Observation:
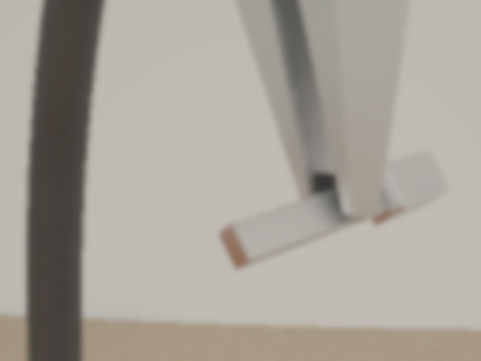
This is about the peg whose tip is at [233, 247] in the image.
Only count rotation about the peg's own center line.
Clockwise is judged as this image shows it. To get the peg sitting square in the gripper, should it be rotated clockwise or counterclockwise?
clockwise
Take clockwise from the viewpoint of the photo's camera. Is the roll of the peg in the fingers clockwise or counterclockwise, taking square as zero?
counterclockwise
